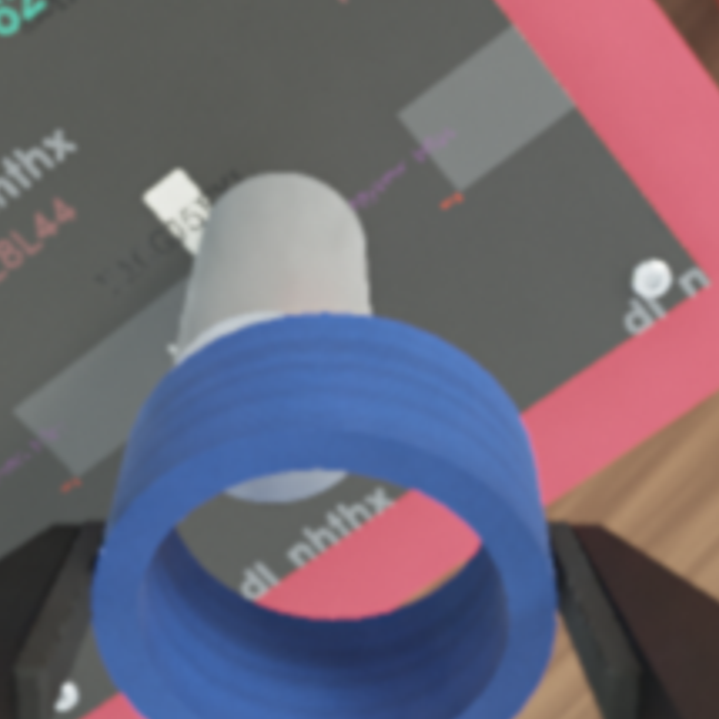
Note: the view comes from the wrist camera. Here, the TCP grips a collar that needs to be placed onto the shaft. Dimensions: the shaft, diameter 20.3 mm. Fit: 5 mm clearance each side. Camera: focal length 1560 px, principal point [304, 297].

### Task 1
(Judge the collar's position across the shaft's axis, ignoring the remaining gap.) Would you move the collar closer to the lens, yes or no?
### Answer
Yes

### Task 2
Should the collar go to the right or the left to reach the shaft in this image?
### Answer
The left

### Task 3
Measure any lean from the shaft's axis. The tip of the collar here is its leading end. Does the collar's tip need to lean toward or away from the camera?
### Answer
It needs to lean away from the camera.

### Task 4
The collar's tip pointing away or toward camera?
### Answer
toward

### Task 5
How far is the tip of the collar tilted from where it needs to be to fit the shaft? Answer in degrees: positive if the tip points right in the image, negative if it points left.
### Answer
+2°

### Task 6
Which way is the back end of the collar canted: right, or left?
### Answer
It's canted left.

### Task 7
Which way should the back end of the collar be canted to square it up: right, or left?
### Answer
It should be canted right.
